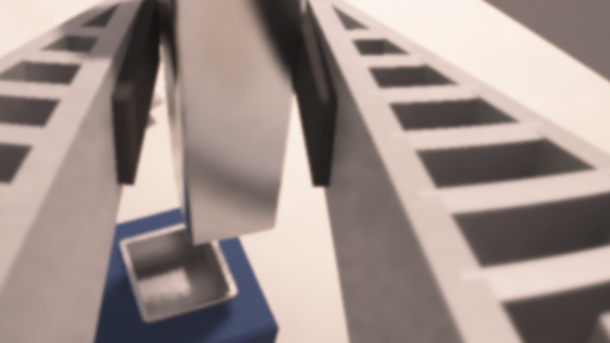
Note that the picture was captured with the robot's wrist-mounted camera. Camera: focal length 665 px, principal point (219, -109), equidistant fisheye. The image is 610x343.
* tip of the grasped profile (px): (223, 200)
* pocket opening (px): (176, 267)
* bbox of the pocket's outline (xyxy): [125, 222, 231, 315]
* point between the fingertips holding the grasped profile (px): (225, 28)
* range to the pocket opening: 18.1 cm
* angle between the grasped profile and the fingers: 67°
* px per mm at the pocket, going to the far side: 3.4
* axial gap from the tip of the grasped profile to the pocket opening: 0.029 m
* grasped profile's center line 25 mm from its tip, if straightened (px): (224, 140)
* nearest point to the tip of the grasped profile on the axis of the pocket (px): (170, 218)
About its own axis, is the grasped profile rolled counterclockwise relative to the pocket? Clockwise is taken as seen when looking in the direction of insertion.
no
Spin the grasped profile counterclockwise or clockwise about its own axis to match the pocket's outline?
counterclockwise
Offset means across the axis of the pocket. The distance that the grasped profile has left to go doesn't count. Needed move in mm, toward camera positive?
4 mm
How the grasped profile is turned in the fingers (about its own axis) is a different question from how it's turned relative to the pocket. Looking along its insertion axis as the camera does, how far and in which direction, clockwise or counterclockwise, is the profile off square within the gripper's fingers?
It's 13° counterclockwise off square in the fingers.
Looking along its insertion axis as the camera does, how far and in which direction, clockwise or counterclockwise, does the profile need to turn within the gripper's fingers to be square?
It needs to turn 13° clockwise in the fingers.
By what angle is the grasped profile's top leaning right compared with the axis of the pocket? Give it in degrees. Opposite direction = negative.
0
